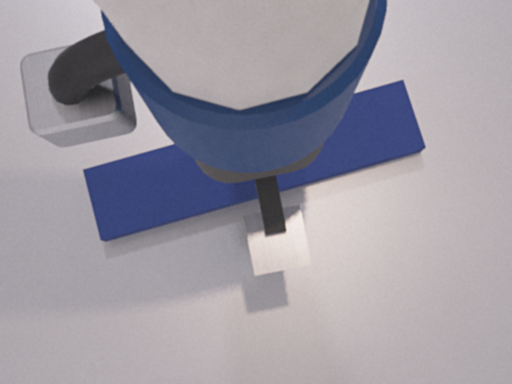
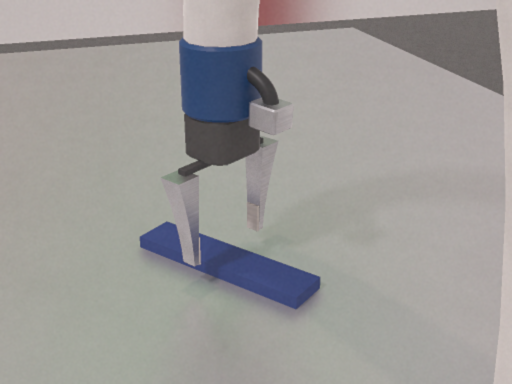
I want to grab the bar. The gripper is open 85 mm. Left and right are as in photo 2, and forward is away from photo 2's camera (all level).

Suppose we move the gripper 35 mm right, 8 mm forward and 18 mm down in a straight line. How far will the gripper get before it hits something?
About 31 mm
